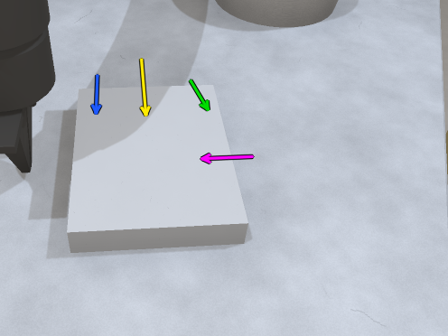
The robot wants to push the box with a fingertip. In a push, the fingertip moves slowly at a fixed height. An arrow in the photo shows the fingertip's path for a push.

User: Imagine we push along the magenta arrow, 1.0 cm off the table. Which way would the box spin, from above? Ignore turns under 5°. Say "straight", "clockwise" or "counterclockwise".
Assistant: straight
